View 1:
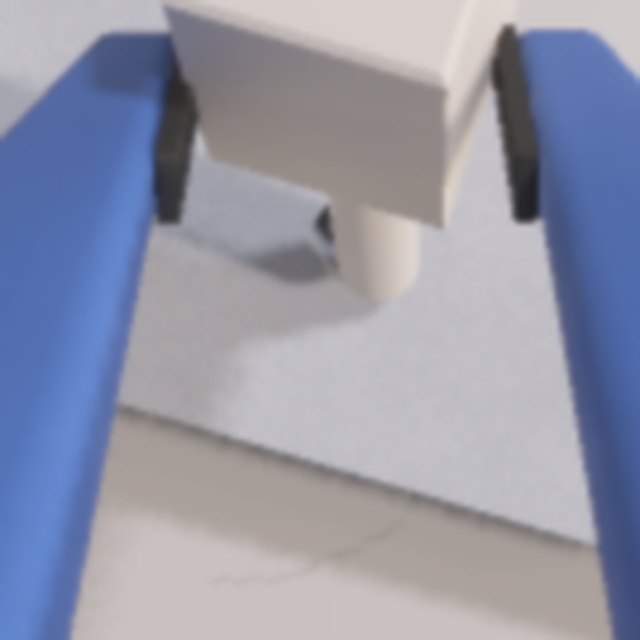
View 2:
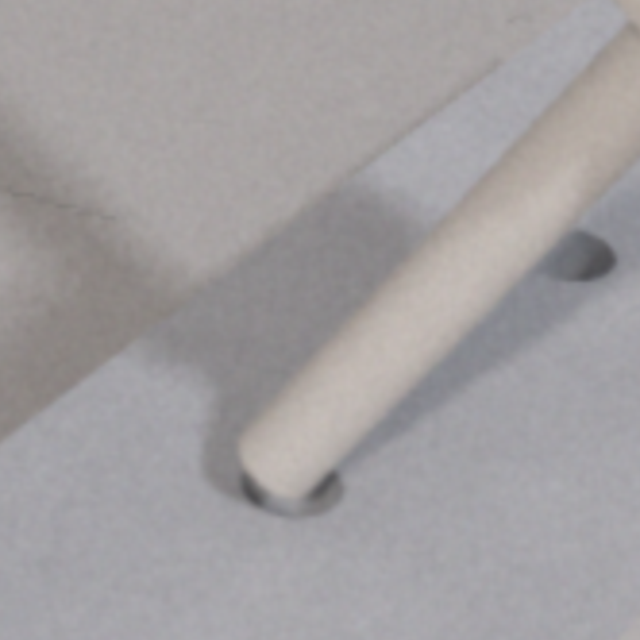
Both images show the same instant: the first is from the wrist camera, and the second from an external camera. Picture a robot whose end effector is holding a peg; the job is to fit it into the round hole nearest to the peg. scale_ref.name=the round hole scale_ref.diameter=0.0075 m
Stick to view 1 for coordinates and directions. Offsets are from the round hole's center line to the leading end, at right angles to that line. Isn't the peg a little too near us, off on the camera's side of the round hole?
No

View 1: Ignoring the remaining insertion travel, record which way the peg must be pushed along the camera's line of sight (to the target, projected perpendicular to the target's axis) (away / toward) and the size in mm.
Toward, 1.2 mm

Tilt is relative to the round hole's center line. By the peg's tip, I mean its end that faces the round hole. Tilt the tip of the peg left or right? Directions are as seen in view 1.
Left

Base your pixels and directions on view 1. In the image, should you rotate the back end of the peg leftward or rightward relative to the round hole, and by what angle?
Rightward, 2°

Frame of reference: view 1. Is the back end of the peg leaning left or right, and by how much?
Left, 2°

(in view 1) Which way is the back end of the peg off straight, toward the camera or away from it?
Toward the camera, by 30°.

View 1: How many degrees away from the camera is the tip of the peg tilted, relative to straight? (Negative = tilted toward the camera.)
30°

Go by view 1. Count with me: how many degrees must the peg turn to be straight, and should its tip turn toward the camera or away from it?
30 degrees, toward the camera.

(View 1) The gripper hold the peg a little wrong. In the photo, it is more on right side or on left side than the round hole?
Right side

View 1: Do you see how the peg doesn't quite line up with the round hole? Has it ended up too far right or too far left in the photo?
It's ended up too far right.
